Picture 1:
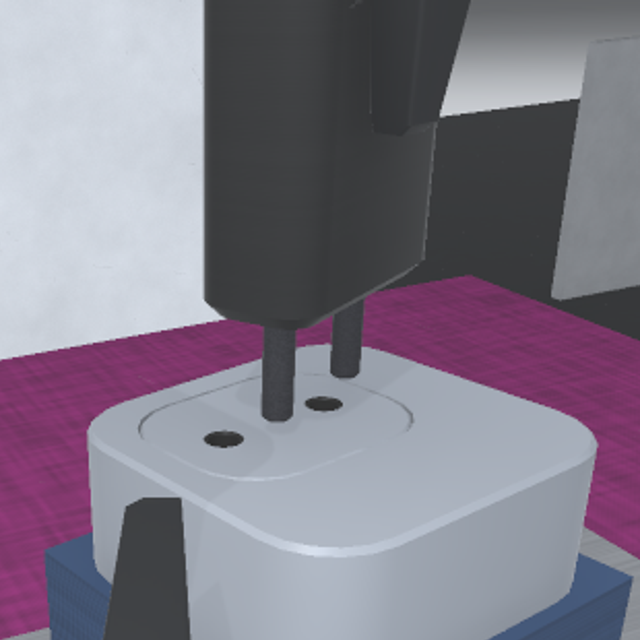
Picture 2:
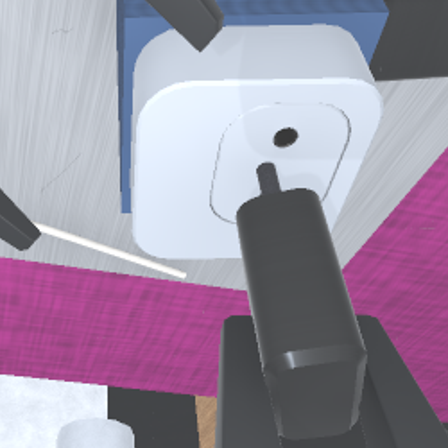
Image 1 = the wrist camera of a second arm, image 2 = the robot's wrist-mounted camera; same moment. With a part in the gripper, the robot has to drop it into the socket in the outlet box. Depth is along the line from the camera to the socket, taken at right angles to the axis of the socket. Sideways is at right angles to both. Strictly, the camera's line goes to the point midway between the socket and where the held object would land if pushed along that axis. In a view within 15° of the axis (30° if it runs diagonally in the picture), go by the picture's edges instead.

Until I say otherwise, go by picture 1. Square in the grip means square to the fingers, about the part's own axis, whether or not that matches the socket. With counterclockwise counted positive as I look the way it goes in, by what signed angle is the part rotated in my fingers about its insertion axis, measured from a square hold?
16°
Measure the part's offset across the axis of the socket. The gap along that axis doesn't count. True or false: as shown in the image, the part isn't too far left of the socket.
True
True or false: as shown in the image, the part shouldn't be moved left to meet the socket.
False
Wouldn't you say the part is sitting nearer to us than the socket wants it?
No
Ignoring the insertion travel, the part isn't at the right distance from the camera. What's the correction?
Bring it closer to the camera.
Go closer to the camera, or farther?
Closer.
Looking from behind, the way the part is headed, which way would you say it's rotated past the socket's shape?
Counterclockwise.
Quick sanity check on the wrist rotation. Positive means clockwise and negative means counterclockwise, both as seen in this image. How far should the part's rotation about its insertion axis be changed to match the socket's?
16°
